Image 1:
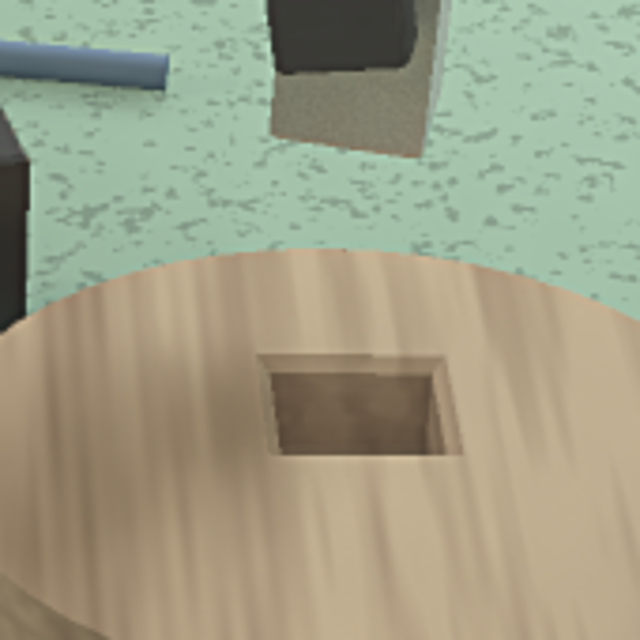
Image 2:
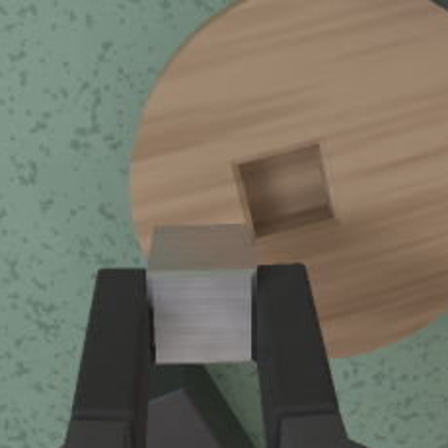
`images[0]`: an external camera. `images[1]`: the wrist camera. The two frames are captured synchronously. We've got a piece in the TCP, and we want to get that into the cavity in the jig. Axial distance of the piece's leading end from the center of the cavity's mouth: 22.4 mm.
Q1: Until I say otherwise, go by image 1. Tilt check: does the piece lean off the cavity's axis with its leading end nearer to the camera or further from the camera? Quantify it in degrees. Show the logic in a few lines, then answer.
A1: Leading end at (354, 118)
10 mm back along its center line: (364, 28)
If it were straight, that would be at (360, 29)
The difference has a component of 0.8 px further from the camera
At about 4.56 px/mm, that's 0.8 / 4.56 = 0.2 mm
Its rear end leans asin(0.2 / 10) = 1° that way, so its leading end points nearer to the camera
Answer: Nearer, 1 degree
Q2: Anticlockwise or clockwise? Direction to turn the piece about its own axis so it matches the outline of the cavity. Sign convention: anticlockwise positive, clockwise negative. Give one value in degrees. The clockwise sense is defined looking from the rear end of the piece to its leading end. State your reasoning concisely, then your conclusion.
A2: Across its leading end, its midline runs from (287, 108) to (422, 128)
Matched to the cavity, that would run from (286, 115) to (422, 121)
So it's rolled about 13° clockwise
Answer: 13
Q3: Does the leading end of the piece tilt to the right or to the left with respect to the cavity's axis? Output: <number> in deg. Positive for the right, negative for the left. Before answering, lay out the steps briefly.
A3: Leading end at (354, 118)
10 mm back along its center line: (364, 28)
If it were straight, that would be at (360, 29)
The difference has a component of 4.0 px to the right
At about 10.01 px/mm, that's 4.0 / 10.01 = 0.4 mm
Its rear end leans asin(0.4 / 10) = 2° that way, so its leading end points to the left
Answer: -2
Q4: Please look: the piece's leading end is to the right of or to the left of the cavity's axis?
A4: Left
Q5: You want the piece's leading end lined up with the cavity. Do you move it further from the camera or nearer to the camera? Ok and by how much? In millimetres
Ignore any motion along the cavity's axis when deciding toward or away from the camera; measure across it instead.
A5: Nearer, 18.4 mm
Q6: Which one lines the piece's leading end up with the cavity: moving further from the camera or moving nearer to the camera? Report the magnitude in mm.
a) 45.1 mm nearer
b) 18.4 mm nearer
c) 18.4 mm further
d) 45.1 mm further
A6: b
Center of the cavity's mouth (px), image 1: (358, 404)
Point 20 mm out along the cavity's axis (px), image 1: (370, 229)
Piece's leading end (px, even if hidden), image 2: (201, 265)
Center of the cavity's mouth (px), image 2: (288, 194)
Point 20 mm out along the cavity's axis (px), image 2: (305, 232)
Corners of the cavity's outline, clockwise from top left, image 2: (238, 166), (320, 145), (335, 220), (256, 241)
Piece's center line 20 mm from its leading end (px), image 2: (202, 319)
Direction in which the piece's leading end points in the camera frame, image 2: [0.00, -0.11, 0.99]
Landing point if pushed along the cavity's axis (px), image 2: (198, 217)
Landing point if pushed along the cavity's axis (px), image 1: (341, 311)
